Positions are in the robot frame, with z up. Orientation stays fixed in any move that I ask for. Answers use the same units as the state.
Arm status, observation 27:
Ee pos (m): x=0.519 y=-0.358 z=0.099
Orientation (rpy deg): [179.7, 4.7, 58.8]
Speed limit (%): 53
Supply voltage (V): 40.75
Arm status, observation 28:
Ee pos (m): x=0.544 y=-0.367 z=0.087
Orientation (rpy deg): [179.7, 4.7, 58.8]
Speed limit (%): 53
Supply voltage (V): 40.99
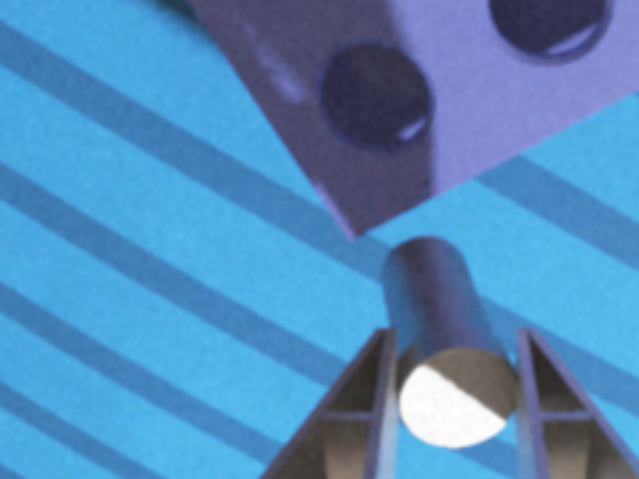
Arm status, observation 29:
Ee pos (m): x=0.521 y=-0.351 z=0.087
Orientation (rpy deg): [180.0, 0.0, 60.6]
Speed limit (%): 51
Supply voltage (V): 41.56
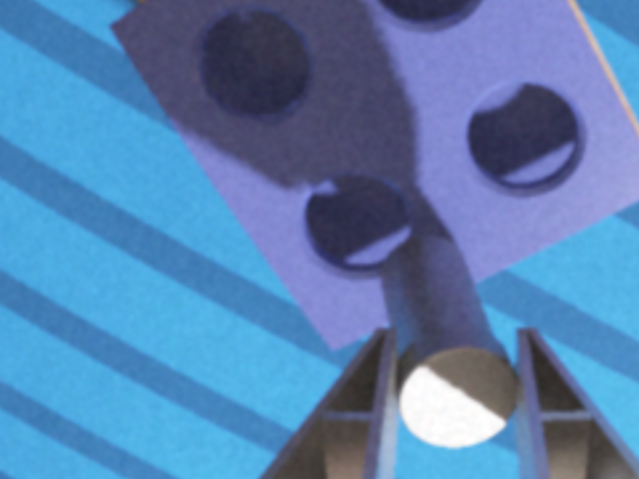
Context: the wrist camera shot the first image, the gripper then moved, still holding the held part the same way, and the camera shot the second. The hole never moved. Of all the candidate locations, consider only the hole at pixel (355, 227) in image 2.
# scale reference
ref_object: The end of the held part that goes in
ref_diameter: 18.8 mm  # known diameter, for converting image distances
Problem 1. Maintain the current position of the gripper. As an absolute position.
x=0.521 y=-0.351 z=0.087

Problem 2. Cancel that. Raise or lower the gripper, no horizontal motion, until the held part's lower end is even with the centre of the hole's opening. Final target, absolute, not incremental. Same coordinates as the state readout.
x=0.521 y=-0.351 z=0.084

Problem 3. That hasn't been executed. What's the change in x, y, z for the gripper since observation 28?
x=-0.023 y=0.016 z=0.000
